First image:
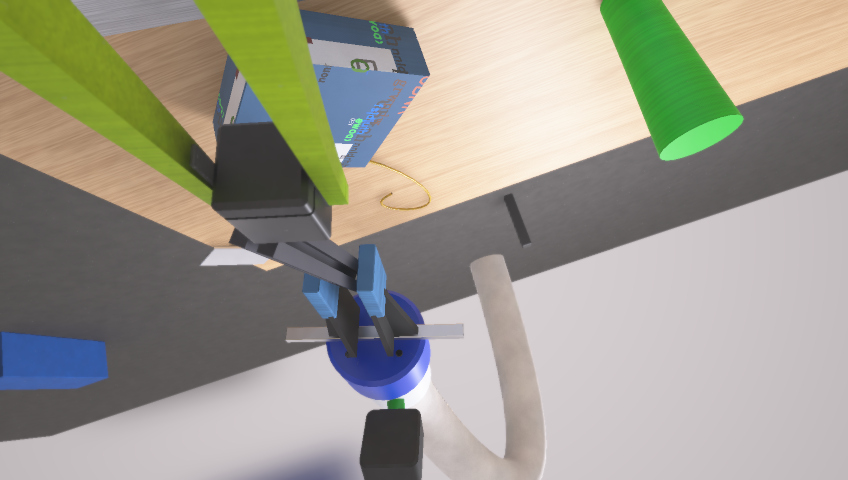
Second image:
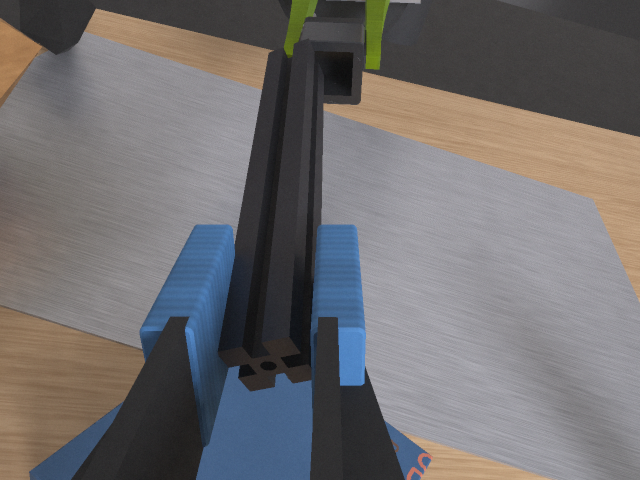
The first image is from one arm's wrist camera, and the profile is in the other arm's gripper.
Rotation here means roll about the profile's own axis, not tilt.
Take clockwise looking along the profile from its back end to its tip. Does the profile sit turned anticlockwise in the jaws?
yes

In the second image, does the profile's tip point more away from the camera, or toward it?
away

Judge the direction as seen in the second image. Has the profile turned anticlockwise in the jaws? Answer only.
yes
